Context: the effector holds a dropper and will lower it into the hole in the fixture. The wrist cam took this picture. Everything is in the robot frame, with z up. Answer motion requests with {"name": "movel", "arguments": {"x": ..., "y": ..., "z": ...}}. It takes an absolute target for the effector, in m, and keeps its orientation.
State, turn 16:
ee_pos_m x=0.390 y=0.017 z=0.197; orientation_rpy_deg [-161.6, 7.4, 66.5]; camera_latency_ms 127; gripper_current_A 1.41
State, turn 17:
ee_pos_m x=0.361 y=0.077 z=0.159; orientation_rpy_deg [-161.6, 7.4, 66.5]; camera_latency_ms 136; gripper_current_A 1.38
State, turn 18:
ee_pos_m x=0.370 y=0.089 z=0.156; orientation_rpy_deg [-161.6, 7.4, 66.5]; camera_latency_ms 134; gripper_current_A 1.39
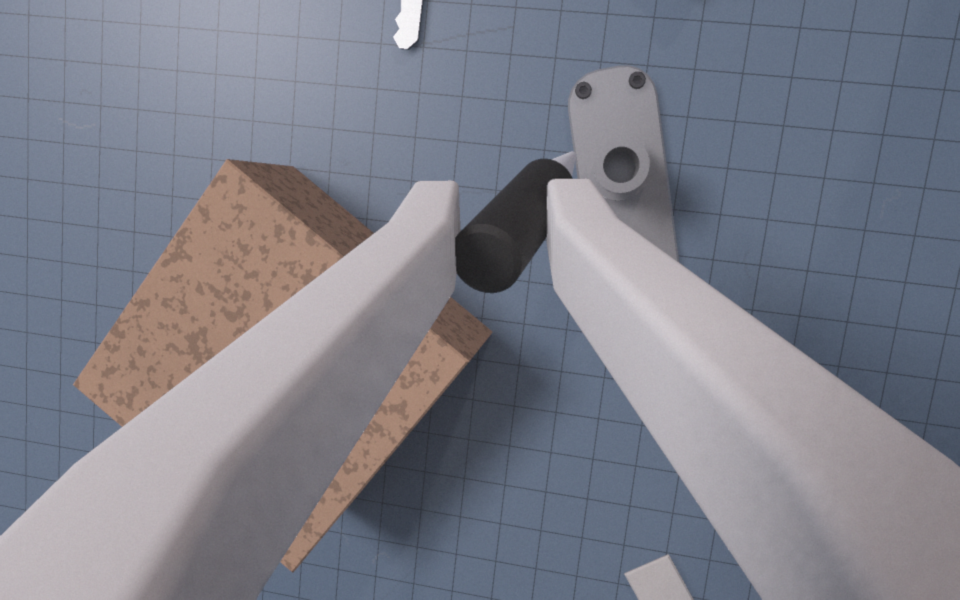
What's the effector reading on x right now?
0.370

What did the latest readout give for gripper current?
1.39 A

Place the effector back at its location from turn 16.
{"name": "movel", "arguments": {"x": 0.390, "y": 0.017, "z": 0.197}}

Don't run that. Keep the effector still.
{"name": "movel", "arguments": {"x": 0.370, "y": 0.089, "z": 0.156}}
